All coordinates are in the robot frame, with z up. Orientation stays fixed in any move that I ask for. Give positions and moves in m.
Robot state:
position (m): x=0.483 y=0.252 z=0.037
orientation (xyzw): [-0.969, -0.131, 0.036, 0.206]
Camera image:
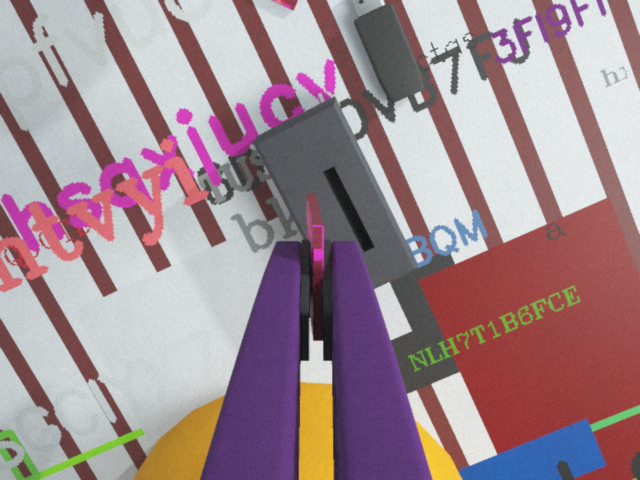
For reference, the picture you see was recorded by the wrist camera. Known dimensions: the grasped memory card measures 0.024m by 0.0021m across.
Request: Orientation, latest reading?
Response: [-0.969, -0.131, 0.036, 0.206]
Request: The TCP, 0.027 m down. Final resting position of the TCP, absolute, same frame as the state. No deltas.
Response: x=0.483 y=0.252 z=0.010
